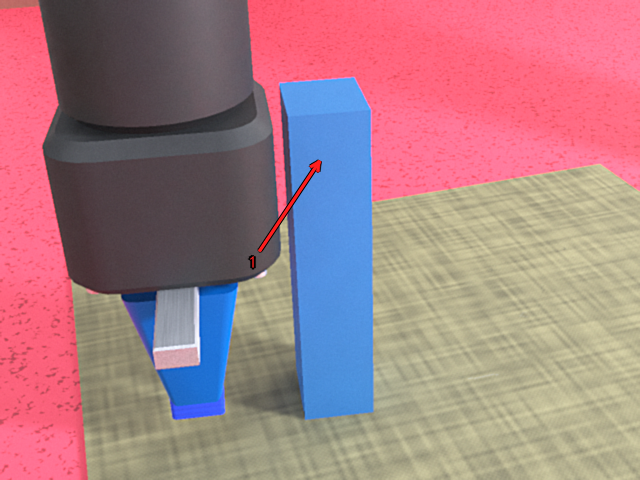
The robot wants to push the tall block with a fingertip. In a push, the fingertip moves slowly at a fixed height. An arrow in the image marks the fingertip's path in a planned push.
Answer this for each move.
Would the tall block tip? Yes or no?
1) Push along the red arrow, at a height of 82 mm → Yes
